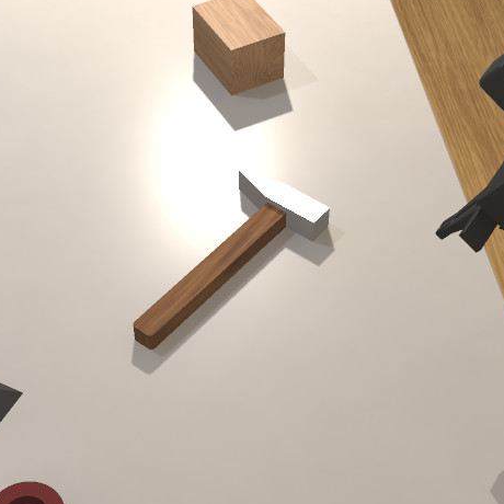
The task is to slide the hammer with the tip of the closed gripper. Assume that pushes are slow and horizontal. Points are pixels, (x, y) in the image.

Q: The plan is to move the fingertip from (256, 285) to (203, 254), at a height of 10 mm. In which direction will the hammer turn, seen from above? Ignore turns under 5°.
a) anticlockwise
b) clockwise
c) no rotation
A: b
